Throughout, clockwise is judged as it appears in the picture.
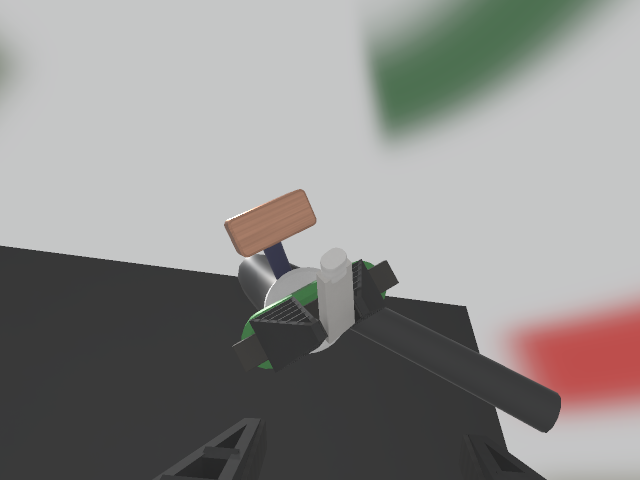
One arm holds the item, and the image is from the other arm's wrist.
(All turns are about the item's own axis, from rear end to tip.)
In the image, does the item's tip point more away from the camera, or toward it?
Toward
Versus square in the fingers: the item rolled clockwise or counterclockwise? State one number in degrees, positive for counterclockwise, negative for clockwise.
9
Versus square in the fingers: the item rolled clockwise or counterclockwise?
Counterclockwise
